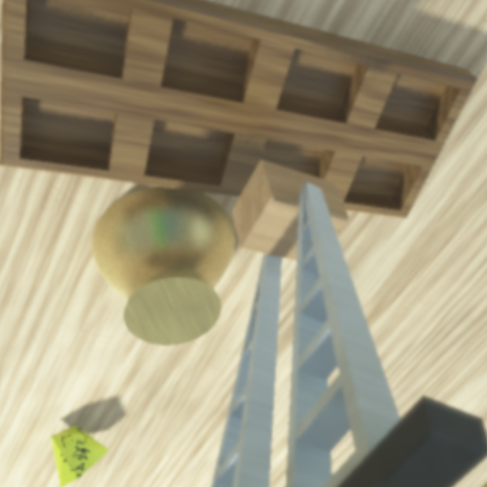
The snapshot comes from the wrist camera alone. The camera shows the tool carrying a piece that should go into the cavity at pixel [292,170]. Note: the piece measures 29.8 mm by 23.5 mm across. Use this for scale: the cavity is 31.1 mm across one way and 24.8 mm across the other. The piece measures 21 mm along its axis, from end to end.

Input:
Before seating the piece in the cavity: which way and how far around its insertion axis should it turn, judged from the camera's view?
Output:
counterclockwise 10°
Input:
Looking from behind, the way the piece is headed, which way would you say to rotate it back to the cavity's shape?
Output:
Counterclockwise.
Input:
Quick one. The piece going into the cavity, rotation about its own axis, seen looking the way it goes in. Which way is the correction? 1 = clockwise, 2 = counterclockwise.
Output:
2
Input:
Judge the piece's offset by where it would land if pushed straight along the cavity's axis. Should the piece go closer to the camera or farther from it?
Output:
Farther
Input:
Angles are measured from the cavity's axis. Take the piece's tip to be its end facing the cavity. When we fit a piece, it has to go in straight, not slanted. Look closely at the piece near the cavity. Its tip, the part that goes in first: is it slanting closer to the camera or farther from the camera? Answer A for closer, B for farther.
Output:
A
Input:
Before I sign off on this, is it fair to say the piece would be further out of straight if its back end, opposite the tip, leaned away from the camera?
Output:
Yes
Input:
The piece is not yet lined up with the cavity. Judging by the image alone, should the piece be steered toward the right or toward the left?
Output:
Toward the right
